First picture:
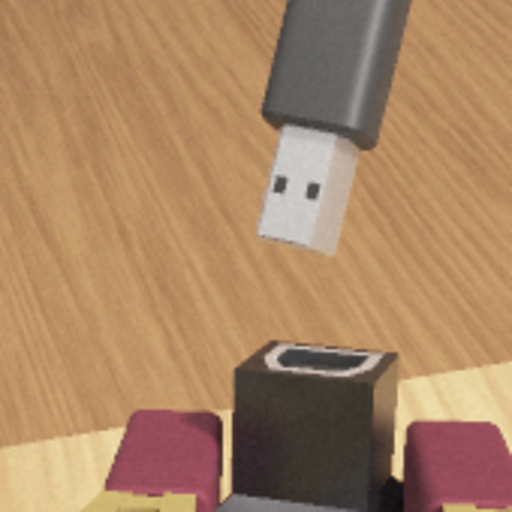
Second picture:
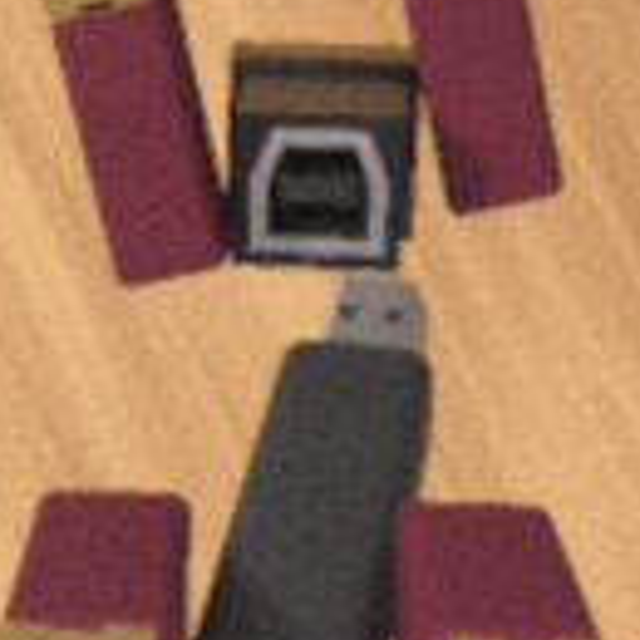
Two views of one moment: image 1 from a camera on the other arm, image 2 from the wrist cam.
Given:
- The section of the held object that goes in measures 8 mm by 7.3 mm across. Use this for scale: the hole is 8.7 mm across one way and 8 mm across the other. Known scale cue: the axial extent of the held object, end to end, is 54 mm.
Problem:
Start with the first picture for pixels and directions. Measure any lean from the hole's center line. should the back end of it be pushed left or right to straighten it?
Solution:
left
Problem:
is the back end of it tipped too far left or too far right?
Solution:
right
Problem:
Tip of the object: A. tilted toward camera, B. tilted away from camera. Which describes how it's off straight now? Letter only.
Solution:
A
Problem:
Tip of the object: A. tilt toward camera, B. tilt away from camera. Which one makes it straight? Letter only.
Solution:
B
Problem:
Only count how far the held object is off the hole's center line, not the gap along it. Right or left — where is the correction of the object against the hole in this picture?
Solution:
Right
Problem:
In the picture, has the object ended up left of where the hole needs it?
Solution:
Yes
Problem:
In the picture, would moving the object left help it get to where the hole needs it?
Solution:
No
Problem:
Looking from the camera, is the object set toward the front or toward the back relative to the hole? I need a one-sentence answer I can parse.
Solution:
It is set toward the back.
